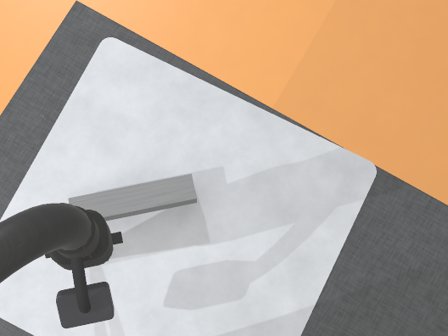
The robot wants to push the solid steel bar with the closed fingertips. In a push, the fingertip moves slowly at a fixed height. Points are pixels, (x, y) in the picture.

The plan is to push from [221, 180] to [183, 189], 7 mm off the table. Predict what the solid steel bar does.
It slides along with almost no turn.
